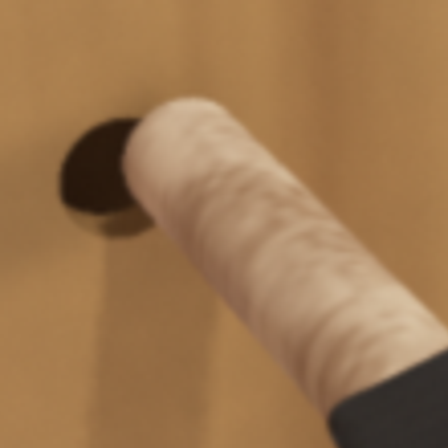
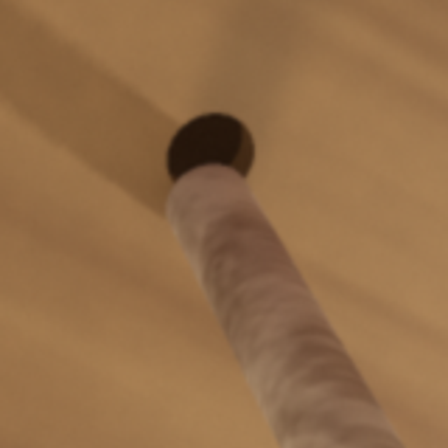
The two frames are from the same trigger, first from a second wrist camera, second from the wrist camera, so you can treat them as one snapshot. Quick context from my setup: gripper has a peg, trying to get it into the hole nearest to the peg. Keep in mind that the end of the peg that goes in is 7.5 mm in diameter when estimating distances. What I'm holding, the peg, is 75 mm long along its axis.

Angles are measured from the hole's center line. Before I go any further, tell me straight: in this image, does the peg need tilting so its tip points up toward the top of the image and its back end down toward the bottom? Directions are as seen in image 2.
No
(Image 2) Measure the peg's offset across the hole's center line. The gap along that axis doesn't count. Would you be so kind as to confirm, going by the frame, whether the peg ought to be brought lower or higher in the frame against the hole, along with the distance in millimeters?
Higher, 3.7 mm
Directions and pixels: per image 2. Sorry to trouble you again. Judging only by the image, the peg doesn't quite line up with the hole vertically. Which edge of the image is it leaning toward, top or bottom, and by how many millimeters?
Bottom, 3.7 mm
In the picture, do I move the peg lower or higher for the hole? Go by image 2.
Move it higher in the picture.
